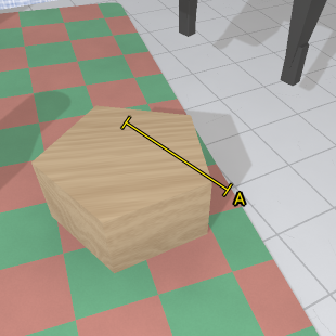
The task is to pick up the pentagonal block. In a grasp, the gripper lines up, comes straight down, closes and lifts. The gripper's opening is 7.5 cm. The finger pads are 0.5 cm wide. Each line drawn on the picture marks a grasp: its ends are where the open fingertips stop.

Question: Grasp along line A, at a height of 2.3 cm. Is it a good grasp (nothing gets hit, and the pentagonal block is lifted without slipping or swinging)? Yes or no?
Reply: No
